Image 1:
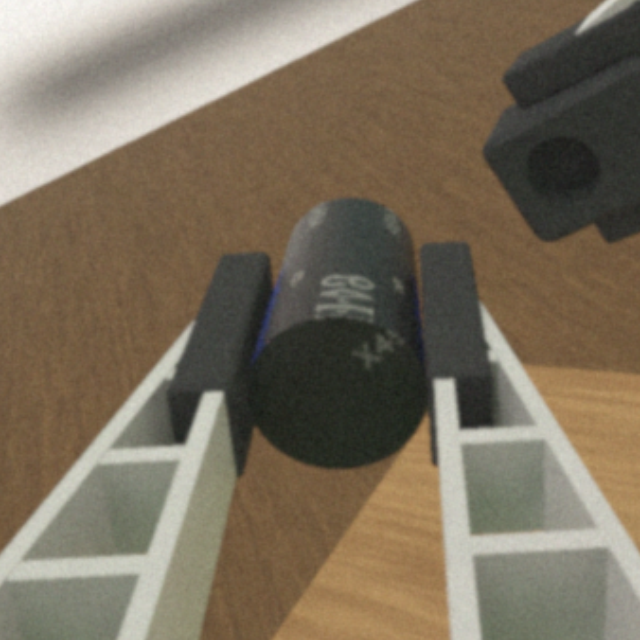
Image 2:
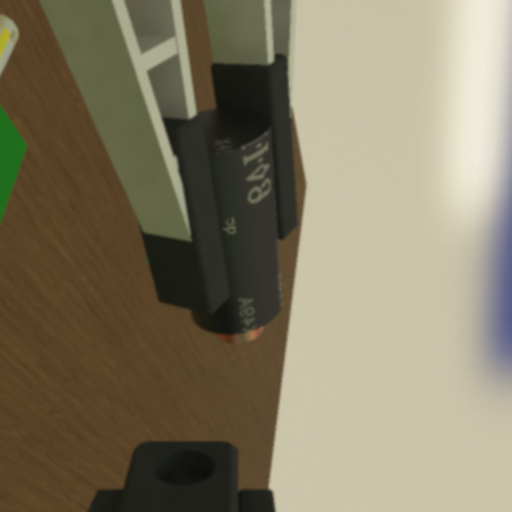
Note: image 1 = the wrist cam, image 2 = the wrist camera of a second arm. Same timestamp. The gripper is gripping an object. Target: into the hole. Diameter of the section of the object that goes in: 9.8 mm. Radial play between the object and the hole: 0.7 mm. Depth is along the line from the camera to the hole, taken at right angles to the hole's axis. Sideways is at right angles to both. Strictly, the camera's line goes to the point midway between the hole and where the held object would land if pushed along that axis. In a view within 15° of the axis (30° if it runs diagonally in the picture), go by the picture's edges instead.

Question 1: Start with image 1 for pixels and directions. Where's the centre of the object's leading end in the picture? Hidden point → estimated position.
(353, 239)
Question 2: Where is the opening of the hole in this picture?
(562, 171)
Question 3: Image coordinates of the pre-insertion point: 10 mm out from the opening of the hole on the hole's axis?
(554, 198)
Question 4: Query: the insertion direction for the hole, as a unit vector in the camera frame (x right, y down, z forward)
[0.26, -0.39, 0.88]
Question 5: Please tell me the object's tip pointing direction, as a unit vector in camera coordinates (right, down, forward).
[-0.02, -0.36, 0.93]
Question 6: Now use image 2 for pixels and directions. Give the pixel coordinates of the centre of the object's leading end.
(239, 329)
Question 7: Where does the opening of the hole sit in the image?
(184, 466)
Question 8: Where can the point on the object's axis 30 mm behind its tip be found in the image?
(217, 184)
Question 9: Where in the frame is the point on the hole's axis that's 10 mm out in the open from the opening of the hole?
(182, 417)
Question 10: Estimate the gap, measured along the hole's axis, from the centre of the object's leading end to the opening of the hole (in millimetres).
15 mm
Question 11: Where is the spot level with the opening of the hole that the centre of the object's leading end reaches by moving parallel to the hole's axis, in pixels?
(239, 395)
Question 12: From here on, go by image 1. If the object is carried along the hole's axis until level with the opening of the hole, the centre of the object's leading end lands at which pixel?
(383, 197)
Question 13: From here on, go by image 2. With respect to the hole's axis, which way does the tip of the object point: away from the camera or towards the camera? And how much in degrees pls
Away, 15°
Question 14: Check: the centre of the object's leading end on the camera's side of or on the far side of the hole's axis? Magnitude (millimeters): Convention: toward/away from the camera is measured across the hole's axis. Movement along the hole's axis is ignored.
Far side, 27 mm
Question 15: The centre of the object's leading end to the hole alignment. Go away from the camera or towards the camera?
Towards
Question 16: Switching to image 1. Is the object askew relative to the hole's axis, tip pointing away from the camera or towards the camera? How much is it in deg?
Away, 9°
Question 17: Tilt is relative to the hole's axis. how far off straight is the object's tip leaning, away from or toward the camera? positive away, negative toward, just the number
+9°
